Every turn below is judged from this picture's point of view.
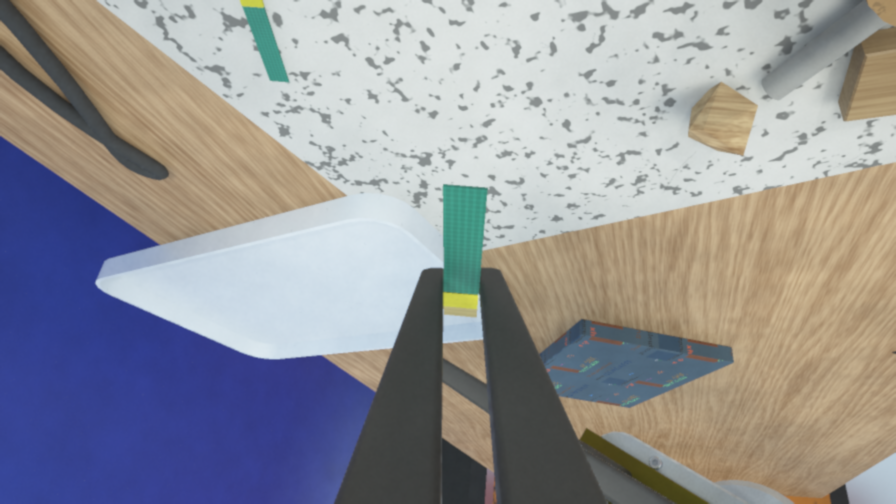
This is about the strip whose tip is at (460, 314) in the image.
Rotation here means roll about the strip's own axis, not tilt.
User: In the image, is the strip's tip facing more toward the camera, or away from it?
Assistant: Away
